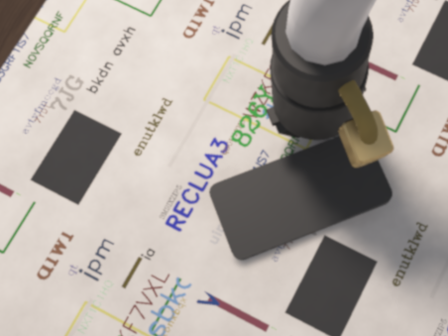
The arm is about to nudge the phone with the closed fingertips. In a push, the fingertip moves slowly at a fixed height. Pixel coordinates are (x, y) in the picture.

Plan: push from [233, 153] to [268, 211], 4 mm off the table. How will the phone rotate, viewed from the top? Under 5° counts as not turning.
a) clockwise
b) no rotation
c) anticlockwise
c

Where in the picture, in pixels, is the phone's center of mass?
[300, 193]

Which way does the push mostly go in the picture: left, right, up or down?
down
